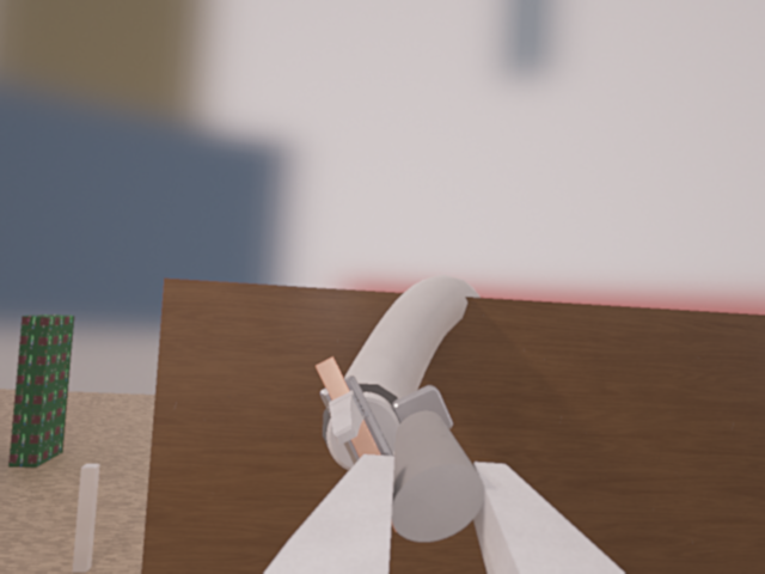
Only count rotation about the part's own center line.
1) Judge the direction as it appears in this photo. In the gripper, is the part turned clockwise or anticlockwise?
Anticlockwise
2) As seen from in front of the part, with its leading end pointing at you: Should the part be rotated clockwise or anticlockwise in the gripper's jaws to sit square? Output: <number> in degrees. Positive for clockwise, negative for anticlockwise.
-30
